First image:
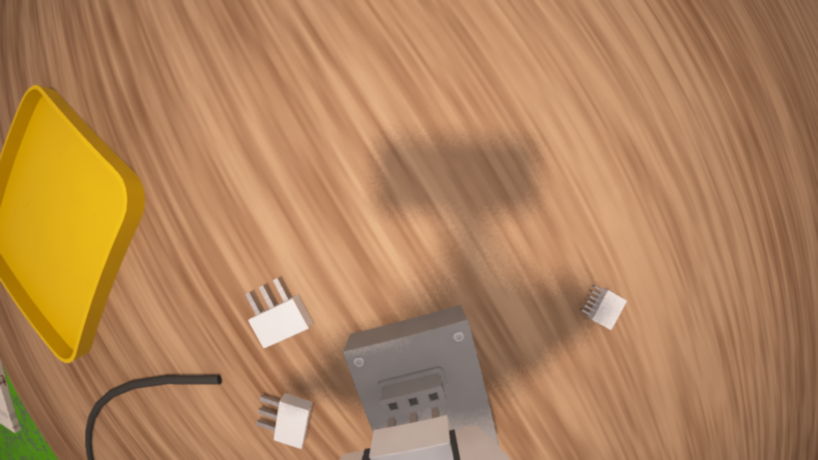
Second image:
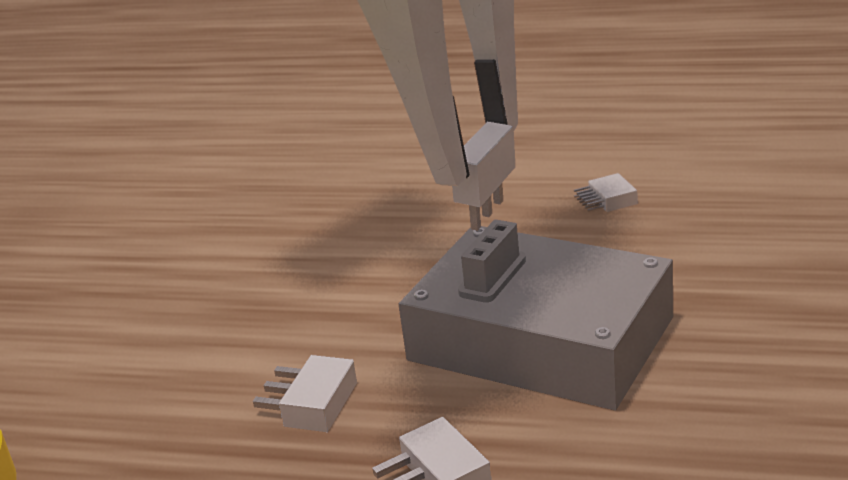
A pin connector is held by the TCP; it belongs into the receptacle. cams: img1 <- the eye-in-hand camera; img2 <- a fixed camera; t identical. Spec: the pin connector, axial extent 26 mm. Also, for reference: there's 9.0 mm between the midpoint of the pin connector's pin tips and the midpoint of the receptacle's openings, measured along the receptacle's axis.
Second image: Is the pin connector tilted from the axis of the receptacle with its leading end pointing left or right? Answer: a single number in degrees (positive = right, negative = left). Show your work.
Leading end at (487,214)
20 mm back along its center line: (483,159)
If it were straight, that would be at (481,157)
The difference has a component of 1.3 px right
At about 3.3 px/mm, that's 1.3 / 3.3 = 0.4 mm
Its rear end leans asin(0.4 / 20) = 1° that way, so its leading end points left
Answer: -1
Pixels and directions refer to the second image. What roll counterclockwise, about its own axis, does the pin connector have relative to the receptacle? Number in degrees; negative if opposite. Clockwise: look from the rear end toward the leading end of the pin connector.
0
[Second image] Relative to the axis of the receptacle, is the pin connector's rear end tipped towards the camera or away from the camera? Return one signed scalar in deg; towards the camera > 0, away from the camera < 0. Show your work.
If it were straight, the pin connector would be seen about 61° from end-on
It's seen about 58° from end-on
Its rear end leans 61 - 58 = 3° towards the camera, so its leading end points away from the camera
Answer: +3
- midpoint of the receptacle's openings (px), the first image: (413,402)
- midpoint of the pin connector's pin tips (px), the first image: (413,415)
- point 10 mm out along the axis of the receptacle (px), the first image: (413,415)
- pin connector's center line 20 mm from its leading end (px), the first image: (413,449)
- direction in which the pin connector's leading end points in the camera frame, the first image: [0.00, -0.13, 0.99]
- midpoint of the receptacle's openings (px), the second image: (489,239)
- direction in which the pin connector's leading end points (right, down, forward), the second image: [0.09, 0.83, 0.55]
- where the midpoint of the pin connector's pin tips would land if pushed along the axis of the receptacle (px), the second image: (489,239)
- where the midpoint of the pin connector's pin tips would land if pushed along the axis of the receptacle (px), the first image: (413,403)
